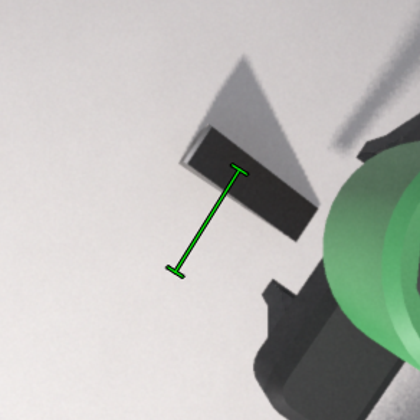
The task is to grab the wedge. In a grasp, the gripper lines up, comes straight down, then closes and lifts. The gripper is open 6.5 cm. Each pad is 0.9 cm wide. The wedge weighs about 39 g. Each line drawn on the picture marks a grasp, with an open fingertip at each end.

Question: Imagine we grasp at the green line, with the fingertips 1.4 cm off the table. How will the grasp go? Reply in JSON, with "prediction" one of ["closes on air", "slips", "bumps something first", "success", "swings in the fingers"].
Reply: {"prediction": "bumps something first"}
